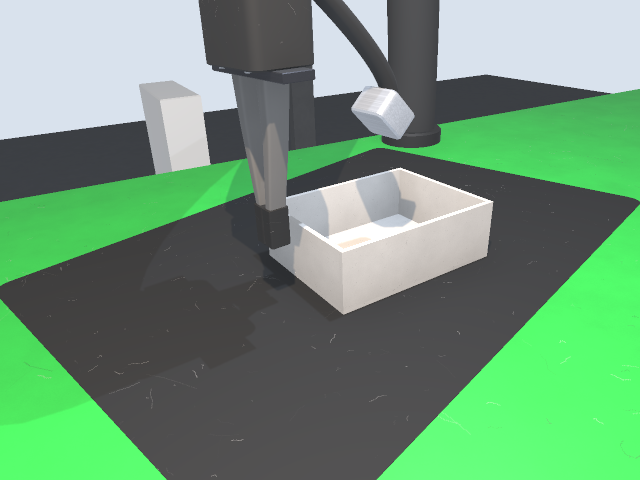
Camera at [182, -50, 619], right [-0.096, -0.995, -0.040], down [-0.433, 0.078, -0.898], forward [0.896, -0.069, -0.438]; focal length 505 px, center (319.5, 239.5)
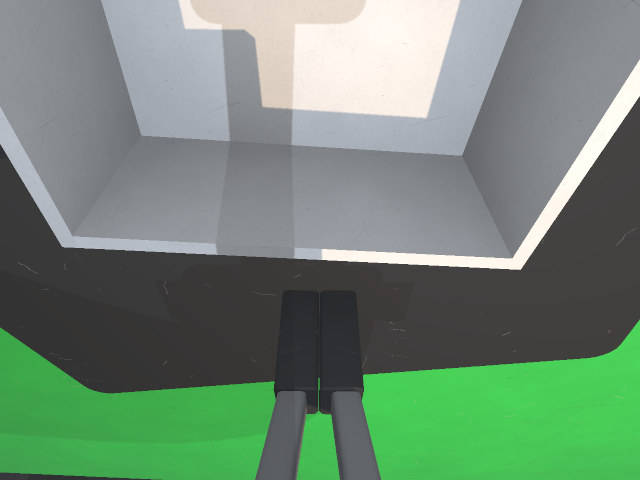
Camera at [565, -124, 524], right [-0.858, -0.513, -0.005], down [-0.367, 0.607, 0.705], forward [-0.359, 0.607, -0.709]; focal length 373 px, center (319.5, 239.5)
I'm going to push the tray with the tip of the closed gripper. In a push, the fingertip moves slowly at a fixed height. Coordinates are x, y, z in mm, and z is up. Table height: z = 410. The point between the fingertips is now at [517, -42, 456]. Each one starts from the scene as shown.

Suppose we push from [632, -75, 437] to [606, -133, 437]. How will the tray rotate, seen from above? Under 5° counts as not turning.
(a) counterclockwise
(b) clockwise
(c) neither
b

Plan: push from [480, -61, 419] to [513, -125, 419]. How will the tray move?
It slides, and turns counterclockwise by about 20° (seen from above).

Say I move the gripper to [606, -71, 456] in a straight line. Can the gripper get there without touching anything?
No.

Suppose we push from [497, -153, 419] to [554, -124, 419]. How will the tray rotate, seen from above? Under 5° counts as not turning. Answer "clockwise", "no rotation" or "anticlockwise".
clockwise

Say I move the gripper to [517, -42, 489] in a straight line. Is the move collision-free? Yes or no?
Yes

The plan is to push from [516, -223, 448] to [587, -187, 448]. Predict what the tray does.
It slides, and turns counterclockwise by about 25° (seen from above).

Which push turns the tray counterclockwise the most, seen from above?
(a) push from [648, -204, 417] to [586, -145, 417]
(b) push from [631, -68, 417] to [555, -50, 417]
(b)

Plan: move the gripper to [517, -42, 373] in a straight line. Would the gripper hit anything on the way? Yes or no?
Yes

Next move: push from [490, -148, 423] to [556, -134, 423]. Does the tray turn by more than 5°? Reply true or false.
false

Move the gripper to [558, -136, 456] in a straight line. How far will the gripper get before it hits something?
About 18 mm
